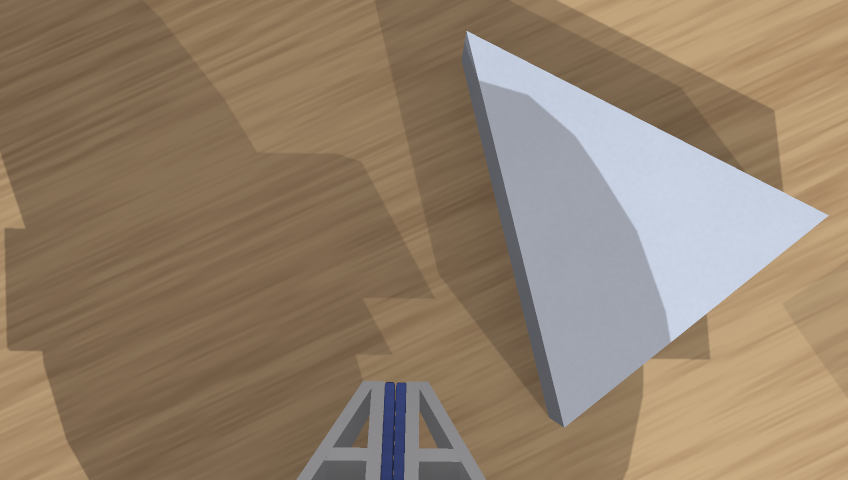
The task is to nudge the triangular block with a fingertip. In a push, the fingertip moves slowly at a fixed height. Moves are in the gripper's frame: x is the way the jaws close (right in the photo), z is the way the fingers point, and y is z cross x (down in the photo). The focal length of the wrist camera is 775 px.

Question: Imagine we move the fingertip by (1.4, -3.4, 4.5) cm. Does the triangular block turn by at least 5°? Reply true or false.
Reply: true
